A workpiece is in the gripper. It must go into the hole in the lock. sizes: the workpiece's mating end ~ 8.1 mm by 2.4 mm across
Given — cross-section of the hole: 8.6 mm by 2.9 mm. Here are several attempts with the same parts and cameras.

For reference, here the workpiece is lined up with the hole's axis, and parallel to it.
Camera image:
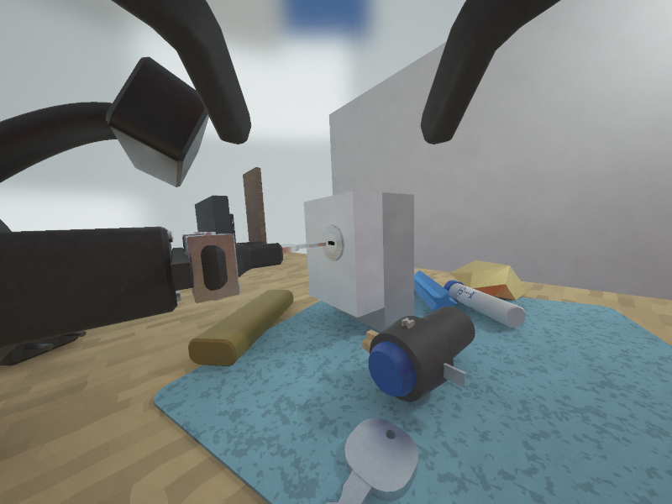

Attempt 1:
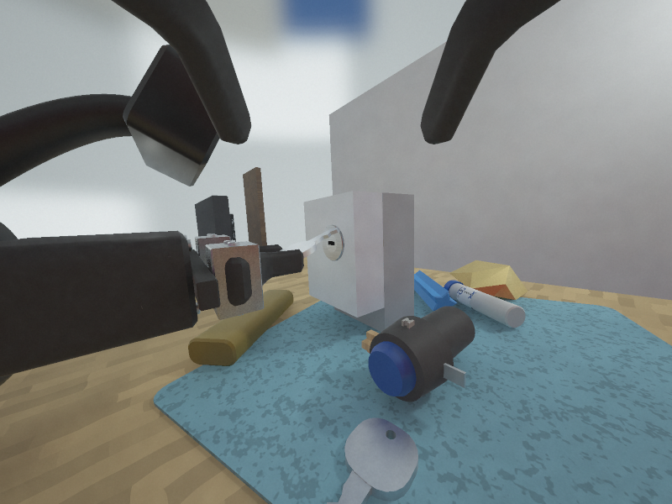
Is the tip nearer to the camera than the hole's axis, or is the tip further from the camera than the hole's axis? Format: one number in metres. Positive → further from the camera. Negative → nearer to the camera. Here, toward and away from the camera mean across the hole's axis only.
-0.013
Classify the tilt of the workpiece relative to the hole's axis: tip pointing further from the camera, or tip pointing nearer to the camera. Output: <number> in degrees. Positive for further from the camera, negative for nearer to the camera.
2
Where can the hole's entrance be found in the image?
(331, 243)
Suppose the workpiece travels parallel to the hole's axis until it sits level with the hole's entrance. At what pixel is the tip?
(340, 229)

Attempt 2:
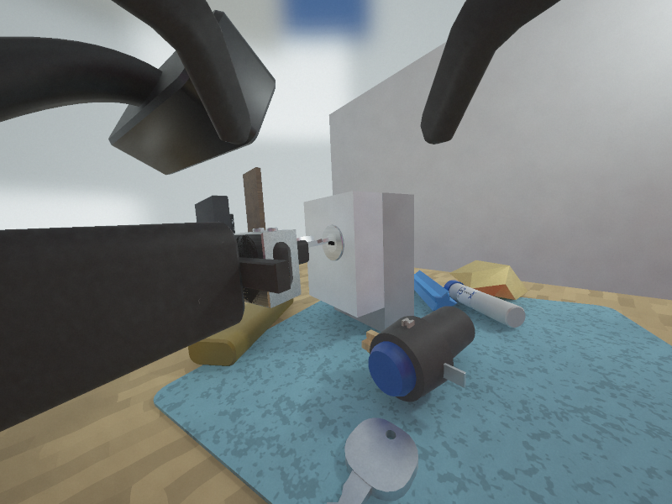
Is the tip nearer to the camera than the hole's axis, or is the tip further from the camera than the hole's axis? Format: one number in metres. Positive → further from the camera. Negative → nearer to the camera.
-0.001
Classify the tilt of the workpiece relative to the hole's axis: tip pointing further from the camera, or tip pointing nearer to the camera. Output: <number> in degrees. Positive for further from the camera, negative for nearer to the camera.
21
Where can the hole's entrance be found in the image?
(331, 243)
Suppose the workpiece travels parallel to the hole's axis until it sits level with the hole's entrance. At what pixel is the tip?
(331, 240)

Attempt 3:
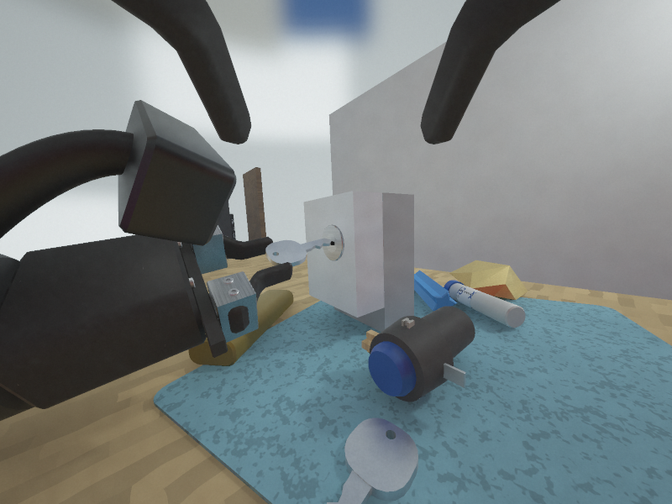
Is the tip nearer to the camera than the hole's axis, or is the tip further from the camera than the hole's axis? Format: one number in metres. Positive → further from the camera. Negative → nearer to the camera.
0.000
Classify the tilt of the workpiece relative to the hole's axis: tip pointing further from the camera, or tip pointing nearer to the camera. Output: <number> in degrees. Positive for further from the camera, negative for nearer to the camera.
-1
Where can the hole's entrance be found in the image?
(331, 243)
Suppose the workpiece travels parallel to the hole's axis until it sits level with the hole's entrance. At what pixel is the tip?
(331, 241)

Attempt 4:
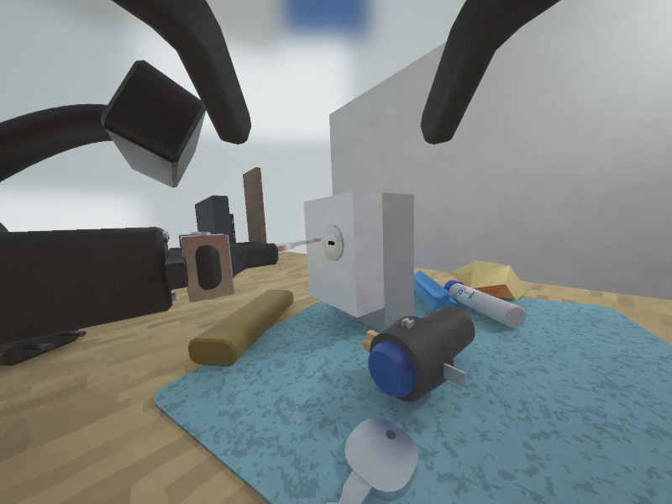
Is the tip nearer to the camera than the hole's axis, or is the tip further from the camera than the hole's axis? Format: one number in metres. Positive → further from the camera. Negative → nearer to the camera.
0.001
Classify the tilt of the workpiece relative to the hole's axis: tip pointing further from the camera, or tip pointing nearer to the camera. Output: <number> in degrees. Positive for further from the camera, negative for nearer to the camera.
-3
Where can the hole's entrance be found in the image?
(331, 243)
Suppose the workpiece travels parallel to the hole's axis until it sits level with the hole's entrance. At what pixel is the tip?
(330, 238)

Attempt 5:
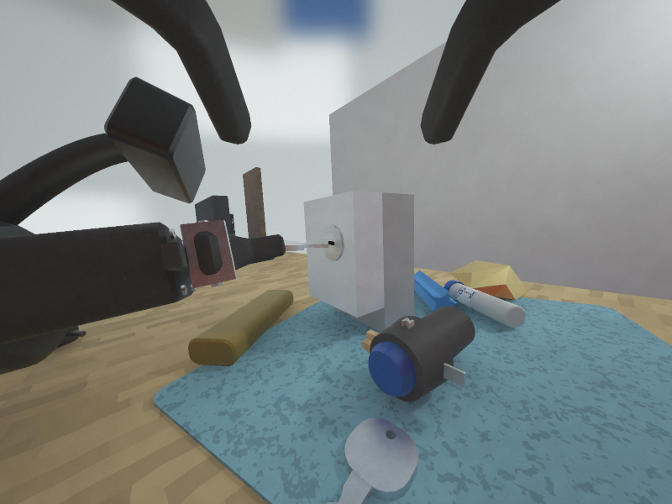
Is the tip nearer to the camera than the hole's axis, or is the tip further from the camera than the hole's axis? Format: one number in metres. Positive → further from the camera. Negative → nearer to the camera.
0.001
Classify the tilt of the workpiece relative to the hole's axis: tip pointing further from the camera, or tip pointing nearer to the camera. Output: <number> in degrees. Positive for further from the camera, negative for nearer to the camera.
4
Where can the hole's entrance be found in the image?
(331, 243)
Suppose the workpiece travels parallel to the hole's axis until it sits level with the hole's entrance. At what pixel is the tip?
(330, 245)

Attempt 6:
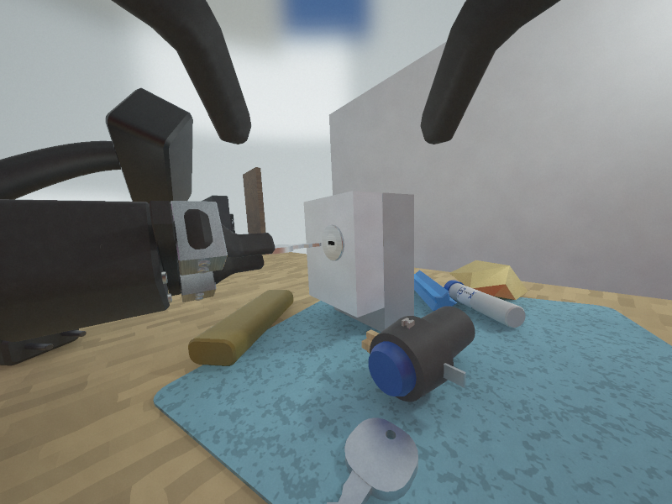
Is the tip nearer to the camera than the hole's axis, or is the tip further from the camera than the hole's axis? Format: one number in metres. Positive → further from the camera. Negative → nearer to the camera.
0.000
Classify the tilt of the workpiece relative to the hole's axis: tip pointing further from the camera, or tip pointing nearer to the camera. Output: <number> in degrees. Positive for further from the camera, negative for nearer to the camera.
0
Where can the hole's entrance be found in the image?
(331, 243)
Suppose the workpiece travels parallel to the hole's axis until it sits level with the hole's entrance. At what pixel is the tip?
(331, 243)
